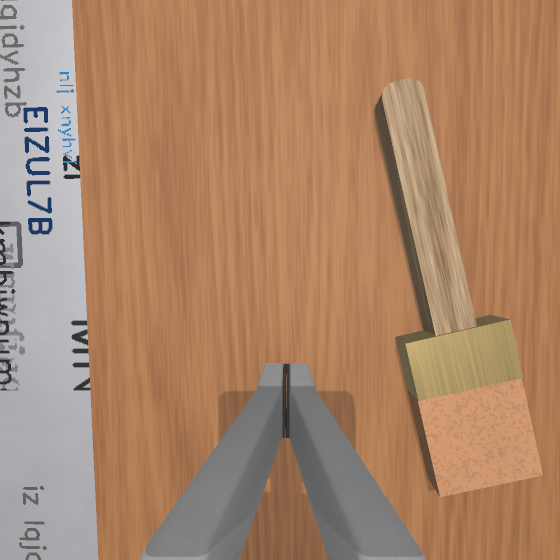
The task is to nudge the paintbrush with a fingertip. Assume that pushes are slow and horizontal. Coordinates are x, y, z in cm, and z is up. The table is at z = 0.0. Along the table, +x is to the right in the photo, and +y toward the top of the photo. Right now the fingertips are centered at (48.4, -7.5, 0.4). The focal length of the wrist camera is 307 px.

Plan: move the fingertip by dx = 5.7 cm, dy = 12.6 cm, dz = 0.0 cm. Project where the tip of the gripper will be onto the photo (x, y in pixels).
(413, 109)

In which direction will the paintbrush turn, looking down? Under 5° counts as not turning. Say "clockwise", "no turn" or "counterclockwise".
clockwise

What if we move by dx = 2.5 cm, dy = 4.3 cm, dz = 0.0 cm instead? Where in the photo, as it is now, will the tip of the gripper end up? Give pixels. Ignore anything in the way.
(340, 296)

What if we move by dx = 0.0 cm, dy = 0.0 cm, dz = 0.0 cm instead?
(286, 386)
